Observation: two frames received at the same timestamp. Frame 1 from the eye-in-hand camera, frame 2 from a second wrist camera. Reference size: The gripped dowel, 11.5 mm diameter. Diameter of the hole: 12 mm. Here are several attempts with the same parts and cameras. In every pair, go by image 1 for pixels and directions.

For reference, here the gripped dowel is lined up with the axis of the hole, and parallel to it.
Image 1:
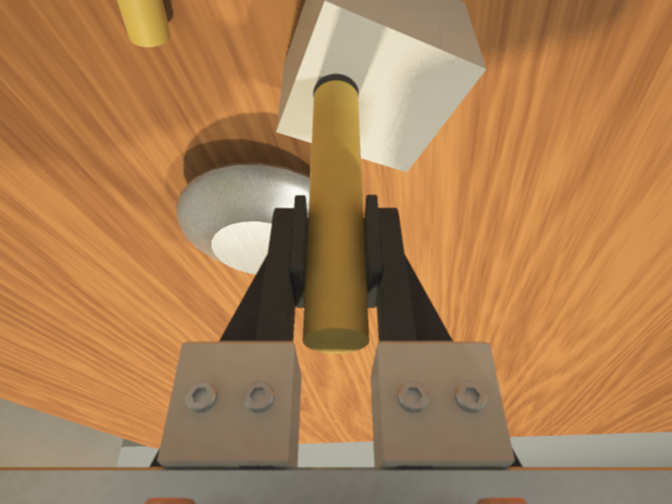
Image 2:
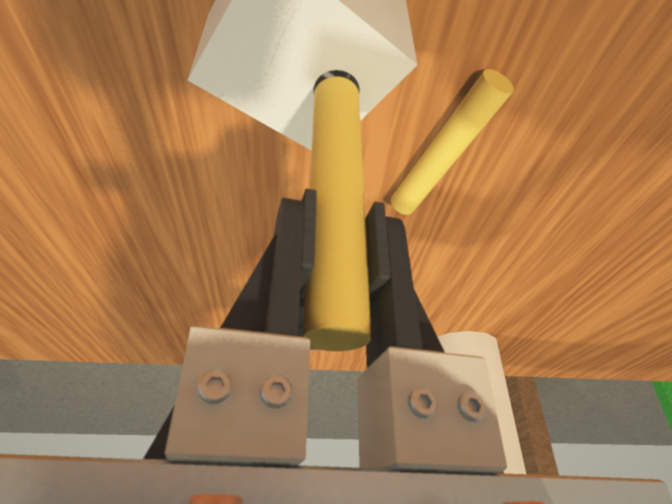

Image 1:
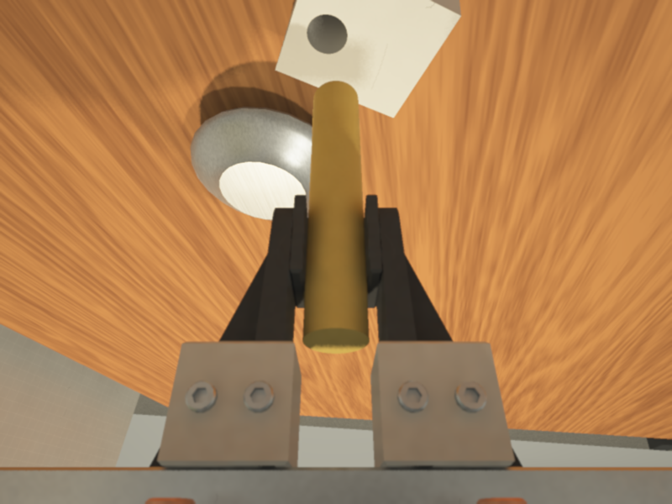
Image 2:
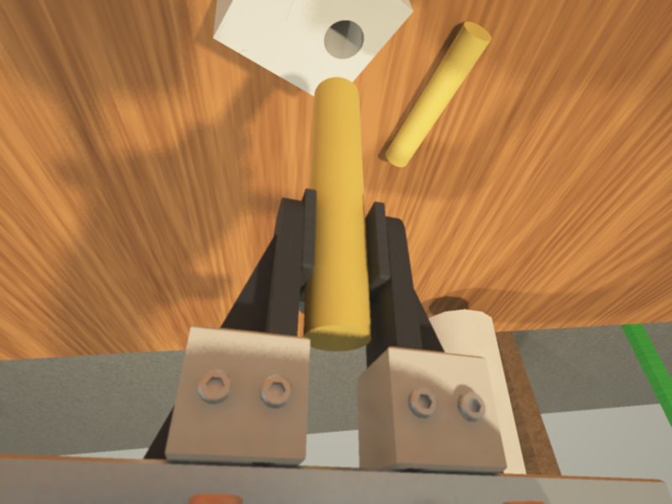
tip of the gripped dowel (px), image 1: (335, 100)
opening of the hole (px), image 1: (327, 34)
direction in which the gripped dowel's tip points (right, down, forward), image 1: [0.00, -0.83, 0.56]

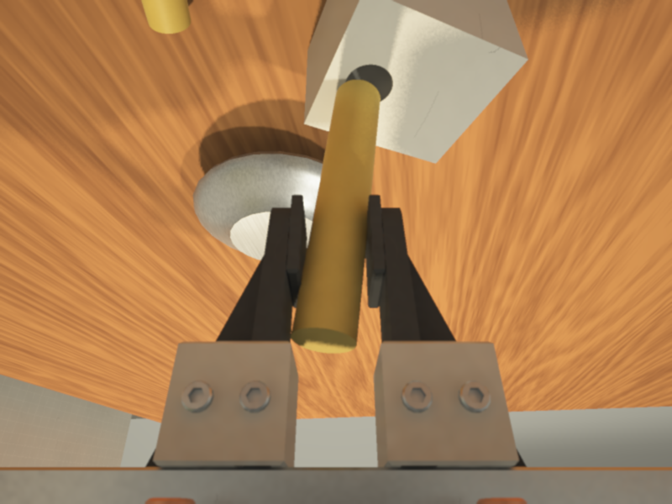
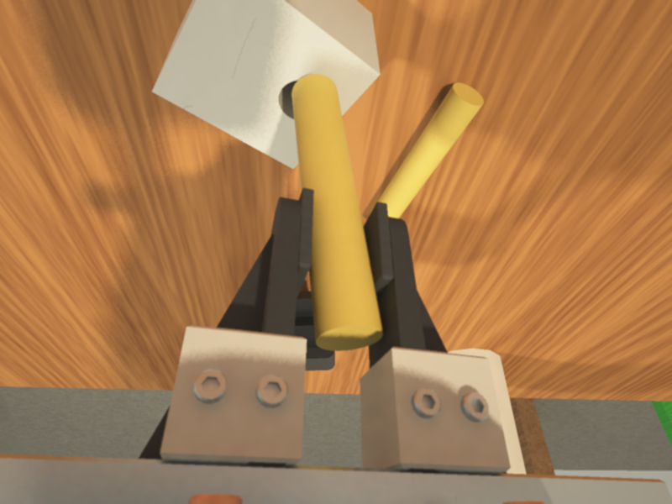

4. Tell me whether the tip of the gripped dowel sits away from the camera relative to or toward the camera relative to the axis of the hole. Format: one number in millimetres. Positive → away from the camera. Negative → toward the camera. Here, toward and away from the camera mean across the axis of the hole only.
3.2
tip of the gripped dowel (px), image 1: (357, 99)
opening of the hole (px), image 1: (368, 85)
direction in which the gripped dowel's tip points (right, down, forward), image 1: [0.12, -0.83, 0.54]
